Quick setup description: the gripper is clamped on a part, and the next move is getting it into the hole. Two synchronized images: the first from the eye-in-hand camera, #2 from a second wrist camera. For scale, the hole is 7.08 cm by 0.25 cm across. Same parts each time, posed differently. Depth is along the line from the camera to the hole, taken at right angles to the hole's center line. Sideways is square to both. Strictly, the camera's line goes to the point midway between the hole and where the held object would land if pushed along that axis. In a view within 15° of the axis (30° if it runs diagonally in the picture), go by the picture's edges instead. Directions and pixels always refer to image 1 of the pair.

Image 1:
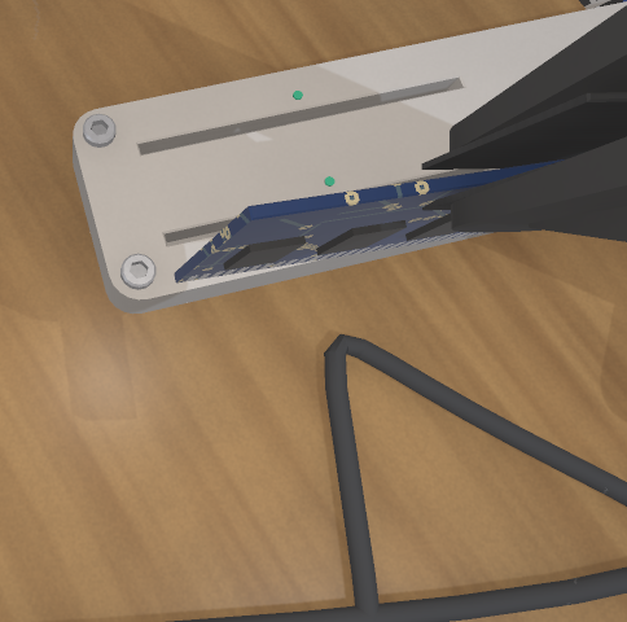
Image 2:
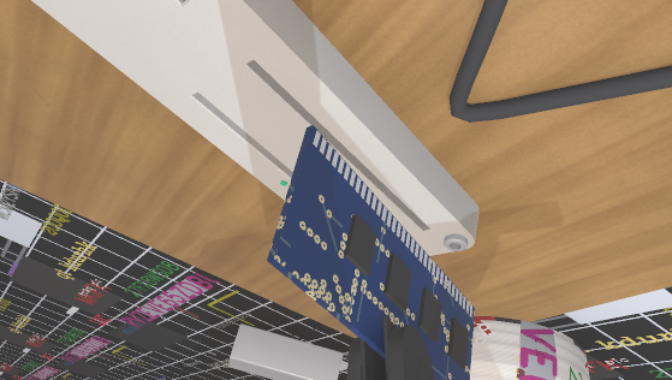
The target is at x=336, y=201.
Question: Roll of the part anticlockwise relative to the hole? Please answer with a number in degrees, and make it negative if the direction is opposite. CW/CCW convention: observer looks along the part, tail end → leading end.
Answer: -2.6
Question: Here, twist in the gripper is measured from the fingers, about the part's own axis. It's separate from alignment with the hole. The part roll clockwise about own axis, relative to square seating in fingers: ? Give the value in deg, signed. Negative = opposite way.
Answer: -8.3
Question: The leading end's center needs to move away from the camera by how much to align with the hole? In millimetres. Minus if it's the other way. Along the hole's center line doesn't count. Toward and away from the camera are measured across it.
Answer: 13.5
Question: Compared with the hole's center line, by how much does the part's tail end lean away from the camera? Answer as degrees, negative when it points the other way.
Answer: 0.6
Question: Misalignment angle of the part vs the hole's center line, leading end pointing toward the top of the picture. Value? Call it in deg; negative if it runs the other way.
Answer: 7.1
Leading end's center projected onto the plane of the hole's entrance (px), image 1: x=330, y=283

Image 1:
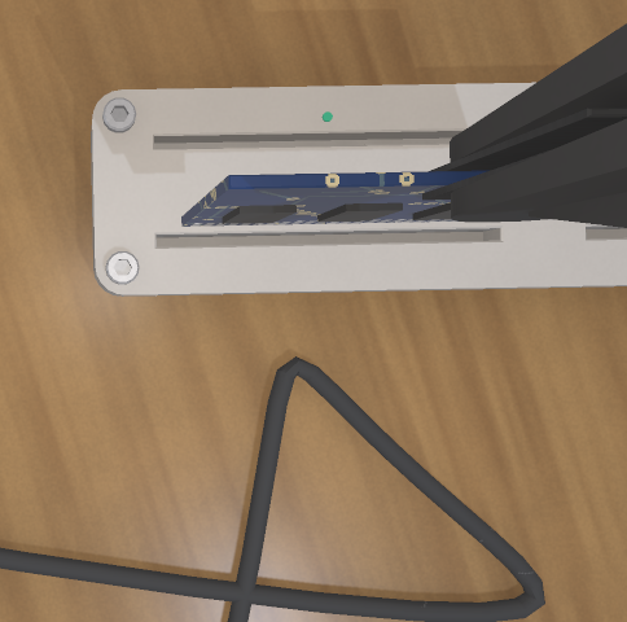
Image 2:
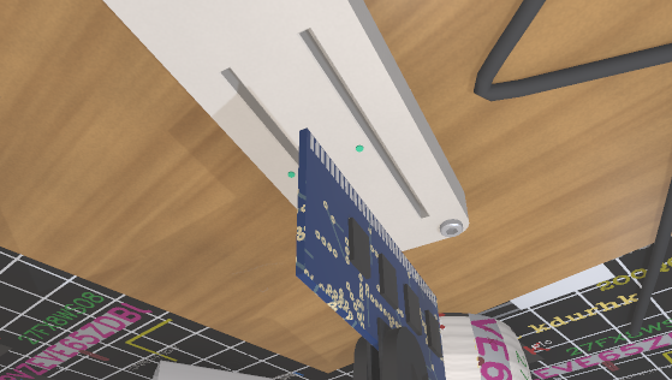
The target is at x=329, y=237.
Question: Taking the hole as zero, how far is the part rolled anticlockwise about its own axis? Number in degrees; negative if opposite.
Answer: 0.0
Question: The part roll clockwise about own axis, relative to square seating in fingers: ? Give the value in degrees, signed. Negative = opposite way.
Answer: 0.0
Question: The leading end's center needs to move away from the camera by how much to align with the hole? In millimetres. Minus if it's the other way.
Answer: 0.0
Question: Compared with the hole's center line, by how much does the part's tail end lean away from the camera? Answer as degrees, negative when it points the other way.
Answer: 0.0
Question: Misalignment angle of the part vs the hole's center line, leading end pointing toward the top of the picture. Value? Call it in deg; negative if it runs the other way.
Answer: 0.0
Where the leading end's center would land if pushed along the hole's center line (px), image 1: x=329, y=237
